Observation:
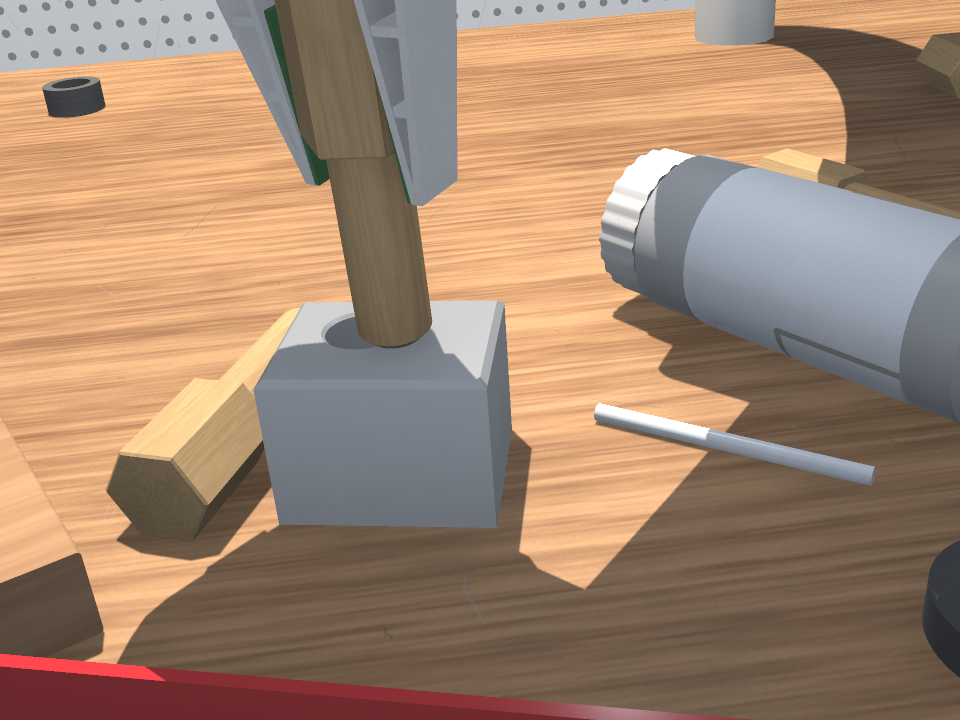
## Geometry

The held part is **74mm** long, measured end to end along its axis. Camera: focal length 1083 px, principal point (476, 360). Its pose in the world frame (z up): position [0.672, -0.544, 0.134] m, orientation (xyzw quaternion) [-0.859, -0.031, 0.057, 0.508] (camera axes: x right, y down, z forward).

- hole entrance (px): (363, 329)
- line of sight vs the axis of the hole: 64 degrees
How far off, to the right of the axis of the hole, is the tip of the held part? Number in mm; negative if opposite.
7
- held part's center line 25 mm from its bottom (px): (379, 224)
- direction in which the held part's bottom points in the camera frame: [0.09, 0.81, 0.58]
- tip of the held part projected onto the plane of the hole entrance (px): (396, 336)
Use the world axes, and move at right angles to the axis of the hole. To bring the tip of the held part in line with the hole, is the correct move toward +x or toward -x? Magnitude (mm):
8 mm -x
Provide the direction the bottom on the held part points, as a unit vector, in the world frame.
[0.01, 0.13, -0.99]
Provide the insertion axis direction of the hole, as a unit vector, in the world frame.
[0.00, 0.00, -1.00]
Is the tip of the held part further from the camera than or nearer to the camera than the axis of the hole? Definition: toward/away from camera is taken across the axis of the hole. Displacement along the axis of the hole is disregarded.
nearer
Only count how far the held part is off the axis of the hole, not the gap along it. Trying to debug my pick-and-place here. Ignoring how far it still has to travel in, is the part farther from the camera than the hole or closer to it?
Closer
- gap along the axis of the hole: 1 mm
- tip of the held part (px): (396, 332)
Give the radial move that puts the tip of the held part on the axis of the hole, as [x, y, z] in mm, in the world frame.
[-7.6, 3.3, 0.0]
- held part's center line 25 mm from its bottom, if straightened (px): (383, 217)
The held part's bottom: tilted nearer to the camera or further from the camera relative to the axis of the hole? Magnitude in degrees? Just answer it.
7 degrees further
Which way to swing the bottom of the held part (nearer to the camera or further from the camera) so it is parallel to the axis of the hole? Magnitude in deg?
7 degrees nearer
